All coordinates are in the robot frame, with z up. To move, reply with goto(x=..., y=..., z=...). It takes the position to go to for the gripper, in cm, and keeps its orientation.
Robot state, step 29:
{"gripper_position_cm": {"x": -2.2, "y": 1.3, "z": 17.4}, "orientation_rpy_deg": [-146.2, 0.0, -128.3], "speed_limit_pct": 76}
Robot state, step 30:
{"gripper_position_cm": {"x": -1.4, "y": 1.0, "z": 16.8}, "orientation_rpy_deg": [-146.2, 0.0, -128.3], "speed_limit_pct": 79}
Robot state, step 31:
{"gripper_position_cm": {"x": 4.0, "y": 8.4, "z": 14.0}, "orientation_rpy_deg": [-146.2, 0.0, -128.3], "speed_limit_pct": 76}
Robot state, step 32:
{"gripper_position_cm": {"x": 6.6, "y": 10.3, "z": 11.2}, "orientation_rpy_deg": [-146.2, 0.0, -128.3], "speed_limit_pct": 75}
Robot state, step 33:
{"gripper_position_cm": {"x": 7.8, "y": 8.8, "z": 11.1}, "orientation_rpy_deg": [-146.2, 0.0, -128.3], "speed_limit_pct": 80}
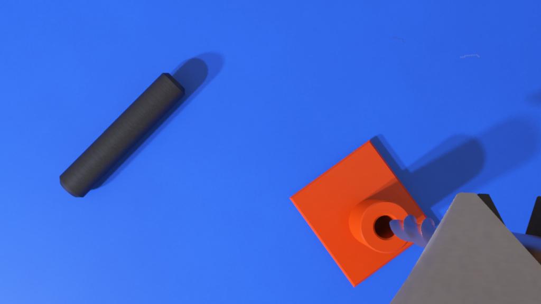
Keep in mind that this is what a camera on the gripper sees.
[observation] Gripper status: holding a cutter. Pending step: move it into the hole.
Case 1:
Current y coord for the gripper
8.8 cm
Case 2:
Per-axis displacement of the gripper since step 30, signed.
{"x": 9.2, "y": 7.8, "z": -5.7}
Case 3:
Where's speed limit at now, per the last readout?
80%
